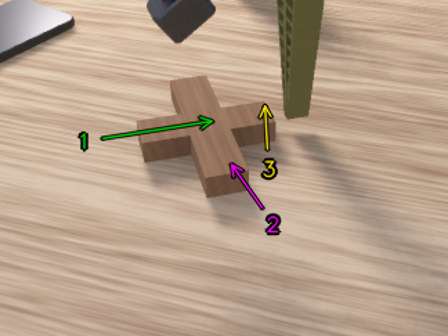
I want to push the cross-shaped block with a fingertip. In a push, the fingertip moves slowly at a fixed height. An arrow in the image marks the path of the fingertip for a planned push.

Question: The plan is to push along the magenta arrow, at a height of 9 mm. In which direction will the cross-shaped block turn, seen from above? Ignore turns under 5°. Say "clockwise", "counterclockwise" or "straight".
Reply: straight
